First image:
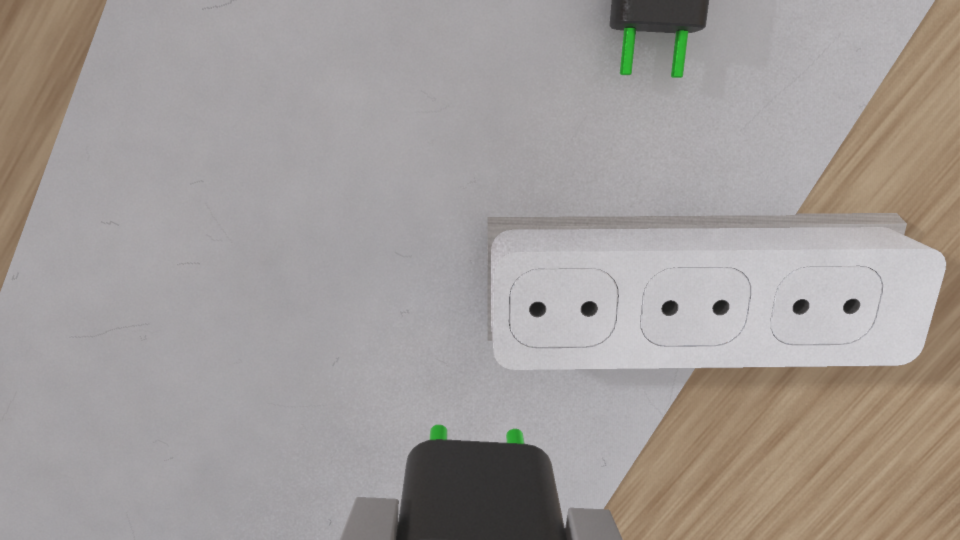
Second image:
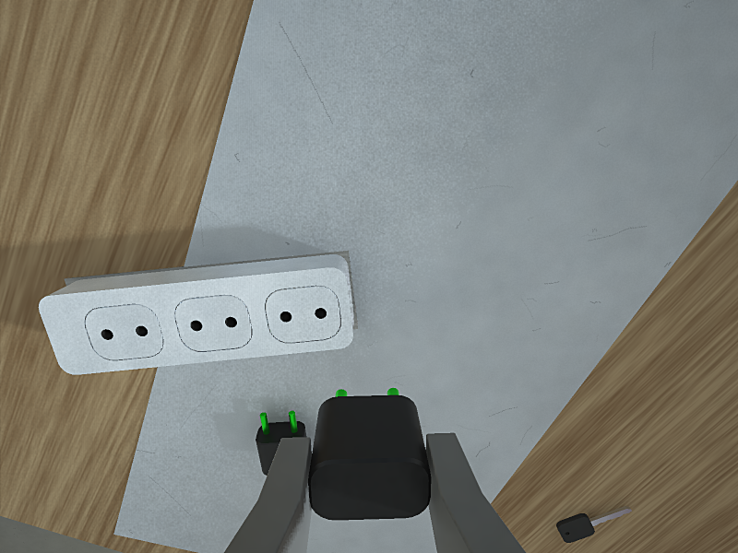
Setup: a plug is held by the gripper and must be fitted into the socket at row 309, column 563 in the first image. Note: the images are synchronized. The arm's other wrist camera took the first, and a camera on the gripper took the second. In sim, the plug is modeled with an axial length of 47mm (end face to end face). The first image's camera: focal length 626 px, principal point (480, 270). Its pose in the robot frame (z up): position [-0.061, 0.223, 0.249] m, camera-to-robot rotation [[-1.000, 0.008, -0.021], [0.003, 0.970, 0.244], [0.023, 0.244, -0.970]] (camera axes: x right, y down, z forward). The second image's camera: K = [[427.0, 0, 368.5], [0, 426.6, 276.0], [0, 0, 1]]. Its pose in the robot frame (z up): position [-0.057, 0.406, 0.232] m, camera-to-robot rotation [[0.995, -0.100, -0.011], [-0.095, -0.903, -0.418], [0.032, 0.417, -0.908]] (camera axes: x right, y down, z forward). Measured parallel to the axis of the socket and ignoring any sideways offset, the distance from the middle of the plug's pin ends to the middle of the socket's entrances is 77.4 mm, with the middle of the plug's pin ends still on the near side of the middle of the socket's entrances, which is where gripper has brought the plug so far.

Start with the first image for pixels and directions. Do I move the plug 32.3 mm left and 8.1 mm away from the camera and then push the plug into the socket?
Not yet. That move goes the wrong way. Twist the plug 5° counterclockwise, as seen from its rear end. Shift the plug 32.3 mm right and 8.1 mm away from the camera. Then slide it straight in.
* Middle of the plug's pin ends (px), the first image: (476, 432)
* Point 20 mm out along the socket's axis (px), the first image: (572, 333)
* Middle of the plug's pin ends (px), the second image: (367, 392)
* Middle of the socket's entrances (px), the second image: (303, 315)
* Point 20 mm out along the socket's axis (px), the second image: (298, 331)
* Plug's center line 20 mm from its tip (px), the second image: (368, 427)
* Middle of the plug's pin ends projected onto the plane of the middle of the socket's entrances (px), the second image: (364, 311)
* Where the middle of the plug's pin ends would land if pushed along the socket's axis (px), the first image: (472, 306)

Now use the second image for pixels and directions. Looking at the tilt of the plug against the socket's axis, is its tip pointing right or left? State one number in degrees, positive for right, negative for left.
0
